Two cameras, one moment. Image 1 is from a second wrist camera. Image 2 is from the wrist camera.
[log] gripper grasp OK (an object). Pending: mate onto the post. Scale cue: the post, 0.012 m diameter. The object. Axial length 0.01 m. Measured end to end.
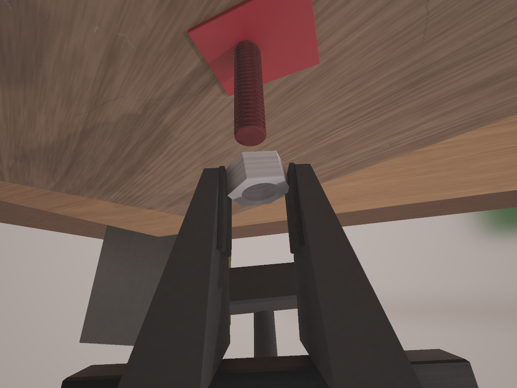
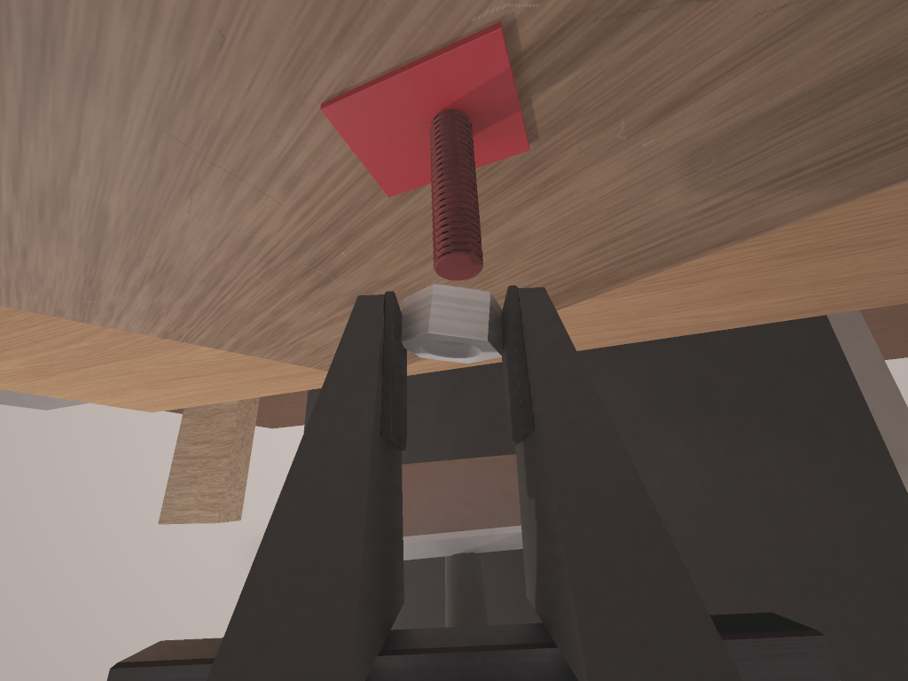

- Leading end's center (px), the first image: [255, 167]
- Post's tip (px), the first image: [250, 137]
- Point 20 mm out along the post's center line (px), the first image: [251, 187]
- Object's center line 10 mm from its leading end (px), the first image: [260, 192]
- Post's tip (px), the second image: [458, 268]
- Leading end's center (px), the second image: [454, 304]
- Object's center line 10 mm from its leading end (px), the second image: [450, 349]
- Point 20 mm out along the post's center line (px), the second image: [463, 348]
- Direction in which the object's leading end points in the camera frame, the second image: [0.09, -0.95, 0.29]
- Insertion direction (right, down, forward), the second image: [-0.04, -0.93, 0.37]
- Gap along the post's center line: 11.0 mm
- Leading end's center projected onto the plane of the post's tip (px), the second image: [452, 261]
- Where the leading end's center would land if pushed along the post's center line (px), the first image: [254, 142]

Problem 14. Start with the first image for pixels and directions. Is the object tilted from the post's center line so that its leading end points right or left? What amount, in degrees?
Left, 7°

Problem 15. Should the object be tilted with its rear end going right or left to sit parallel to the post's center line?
Left

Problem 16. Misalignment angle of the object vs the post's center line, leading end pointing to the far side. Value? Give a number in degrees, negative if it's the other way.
5
